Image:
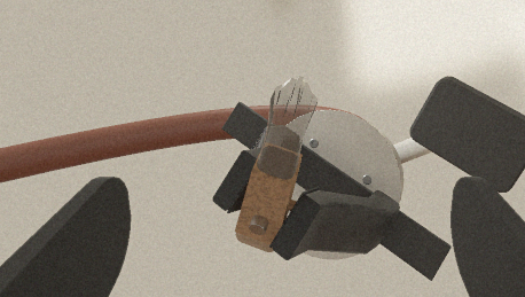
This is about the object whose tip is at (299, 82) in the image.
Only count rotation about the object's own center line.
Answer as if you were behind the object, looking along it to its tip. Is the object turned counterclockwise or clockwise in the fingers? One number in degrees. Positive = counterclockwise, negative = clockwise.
-19
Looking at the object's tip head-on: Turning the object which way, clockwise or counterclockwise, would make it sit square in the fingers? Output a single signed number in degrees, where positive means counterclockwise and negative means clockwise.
-19
